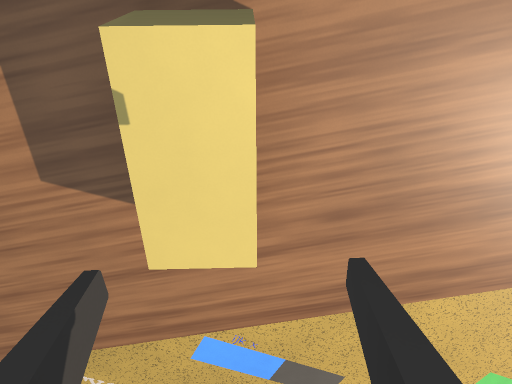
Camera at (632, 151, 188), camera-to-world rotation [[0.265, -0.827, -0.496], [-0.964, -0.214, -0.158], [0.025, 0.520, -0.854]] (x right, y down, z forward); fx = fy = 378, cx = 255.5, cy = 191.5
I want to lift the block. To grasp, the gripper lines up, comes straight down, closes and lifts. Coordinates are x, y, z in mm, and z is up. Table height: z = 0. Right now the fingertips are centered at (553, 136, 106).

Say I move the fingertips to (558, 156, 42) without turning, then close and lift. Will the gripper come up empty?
No.
